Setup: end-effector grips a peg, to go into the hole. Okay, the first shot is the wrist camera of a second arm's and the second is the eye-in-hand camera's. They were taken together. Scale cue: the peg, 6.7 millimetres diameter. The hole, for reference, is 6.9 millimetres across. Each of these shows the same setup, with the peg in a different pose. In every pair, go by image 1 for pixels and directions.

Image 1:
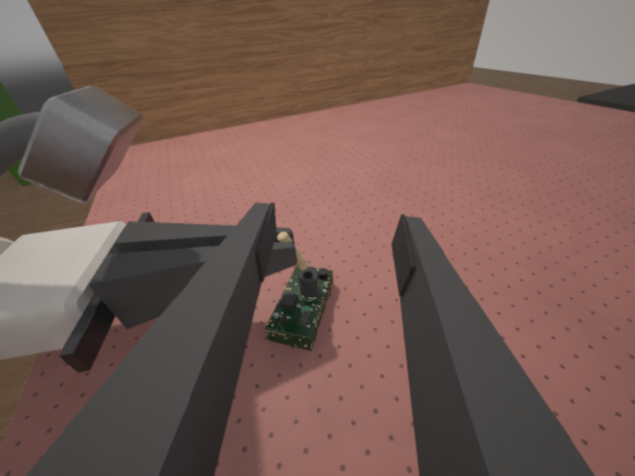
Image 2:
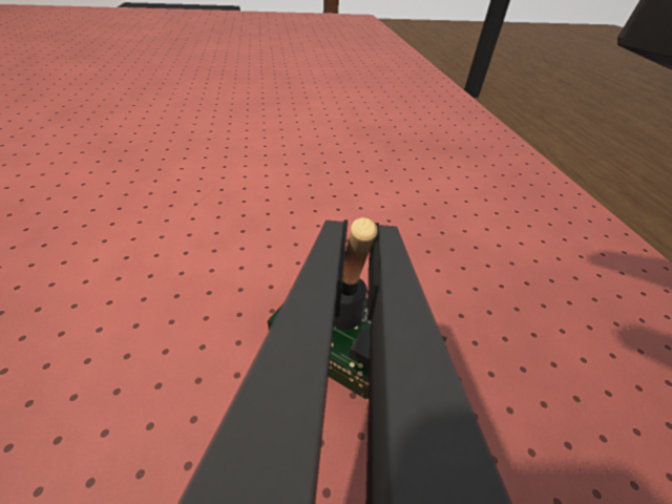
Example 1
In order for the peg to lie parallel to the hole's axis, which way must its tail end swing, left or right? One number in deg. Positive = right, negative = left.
+20
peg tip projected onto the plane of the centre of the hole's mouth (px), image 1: x=305, y=274

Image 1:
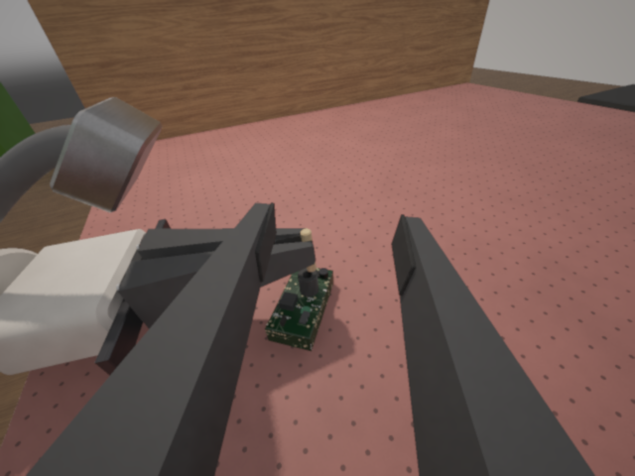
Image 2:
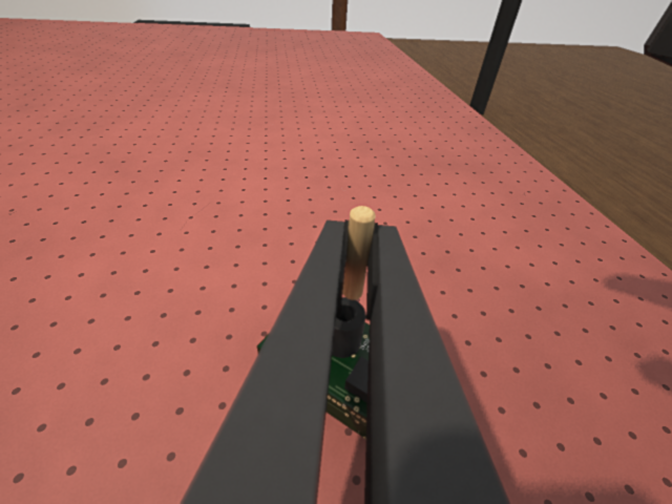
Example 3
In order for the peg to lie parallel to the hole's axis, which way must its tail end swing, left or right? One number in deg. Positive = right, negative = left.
+2
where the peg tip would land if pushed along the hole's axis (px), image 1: x=312, y=275

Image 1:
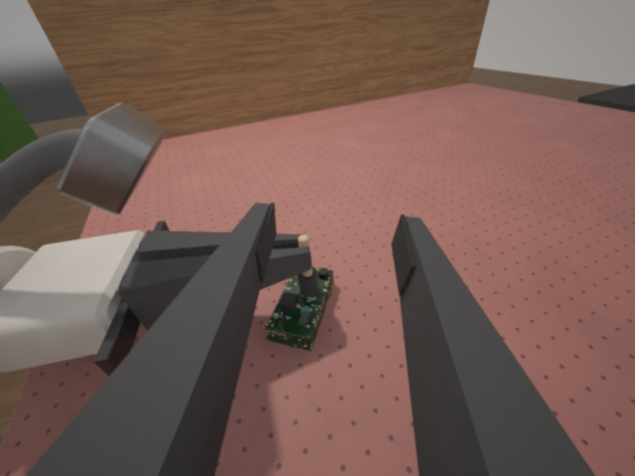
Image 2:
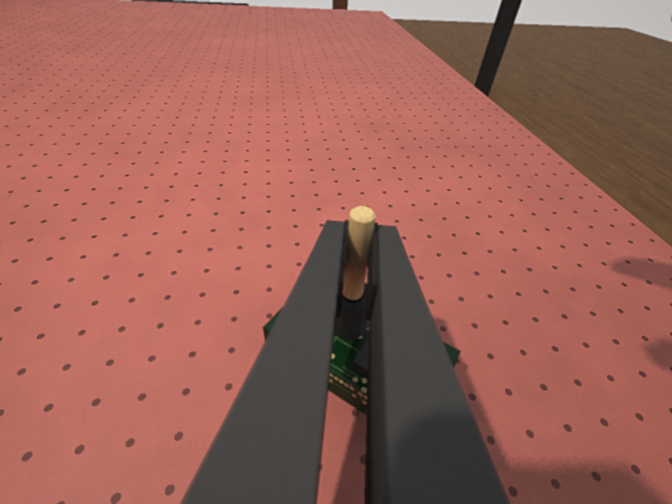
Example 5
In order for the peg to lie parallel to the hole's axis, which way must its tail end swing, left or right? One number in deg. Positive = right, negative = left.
0
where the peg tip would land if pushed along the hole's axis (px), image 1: x=307, y=274
